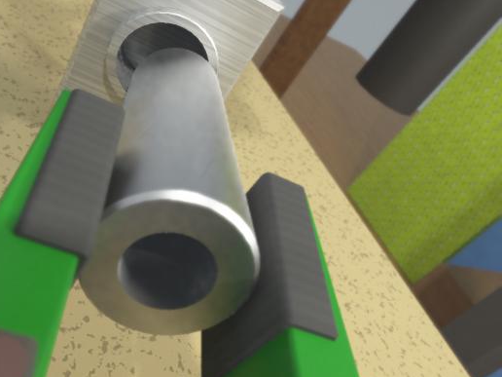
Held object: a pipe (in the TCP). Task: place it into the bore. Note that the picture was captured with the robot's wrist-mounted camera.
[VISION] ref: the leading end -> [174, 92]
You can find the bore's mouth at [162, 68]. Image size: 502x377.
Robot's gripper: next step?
Swing the pipe's back end 9 degrees away from the viewer, pivoting on its leading end. Move the pipe 3.8 mm to the left and 6.9 mm toward the viewer. Then slide it straight in.
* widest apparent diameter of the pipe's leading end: 90 px
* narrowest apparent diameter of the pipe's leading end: 85 px
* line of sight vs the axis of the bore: 25 degrees
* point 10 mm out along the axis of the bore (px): [161, 83]
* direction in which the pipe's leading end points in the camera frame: [-0.02, -0.45, 0.89]
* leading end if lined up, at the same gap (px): [162, 71]
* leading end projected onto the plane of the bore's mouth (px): [174, 89]
